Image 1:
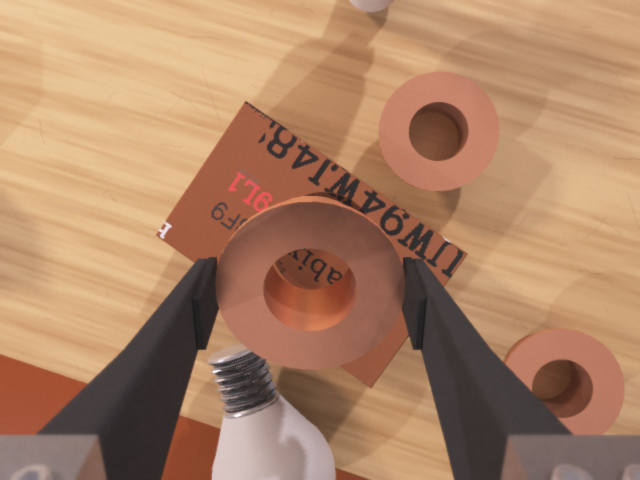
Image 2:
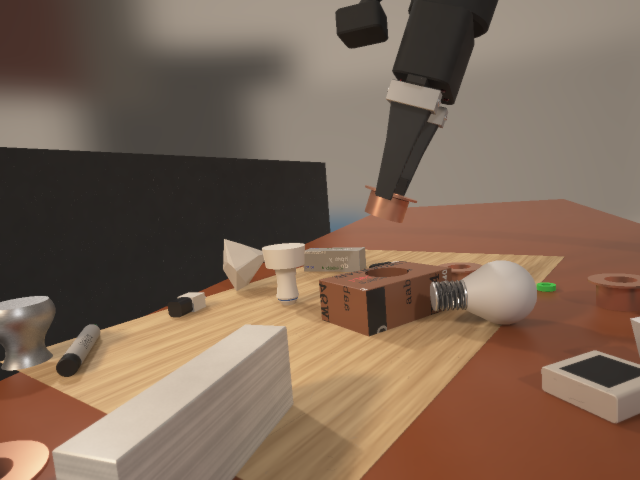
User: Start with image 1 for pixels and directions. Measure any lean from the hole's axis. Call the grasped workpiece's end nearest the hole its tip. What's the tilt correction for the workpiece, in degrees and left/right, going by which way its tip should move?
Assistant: 4.2° right

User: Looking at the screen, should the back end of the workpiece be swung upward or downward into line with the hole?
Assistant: upward

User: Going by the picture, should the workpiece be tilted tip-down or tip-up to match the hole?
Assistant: tip-down
